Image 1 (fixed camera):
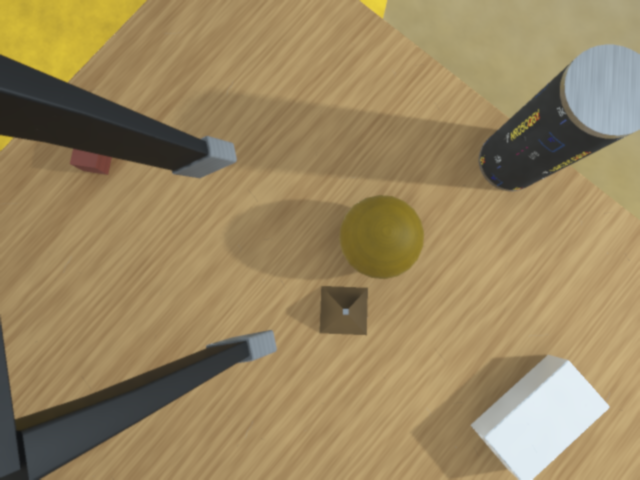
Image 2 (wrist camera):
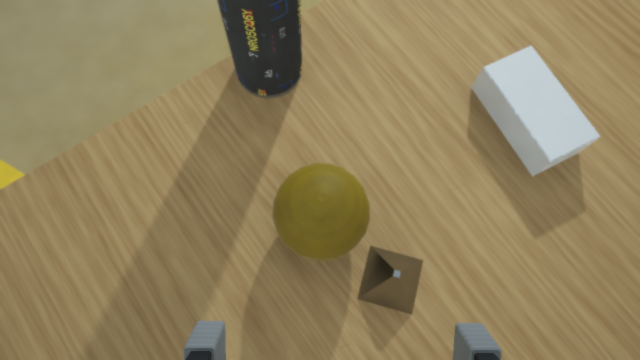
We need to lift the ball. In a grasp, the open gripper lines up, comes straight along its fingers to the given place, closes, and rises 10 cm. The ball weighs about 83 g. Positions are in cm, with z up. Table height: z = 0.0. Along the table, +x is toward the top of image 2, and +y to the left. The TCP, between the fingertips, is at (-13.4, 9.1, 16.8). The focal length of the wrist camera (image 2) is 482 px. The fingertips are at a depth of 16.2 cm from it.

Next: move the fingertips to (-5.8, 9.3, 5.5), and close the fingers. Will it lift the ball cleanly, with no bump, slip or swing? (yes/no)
no

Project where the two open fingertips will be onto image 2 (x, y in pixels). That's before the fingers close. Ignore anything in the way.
(261, 220) and (386, 222)

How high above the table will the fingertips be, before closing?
5.5 cm

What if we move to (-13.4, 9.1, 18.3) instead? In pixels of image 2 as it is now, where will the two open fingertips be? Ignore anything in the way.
(217, 355) and (466, 356)

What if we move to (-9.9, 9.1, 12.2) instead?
(247, 272) and (416, 274)
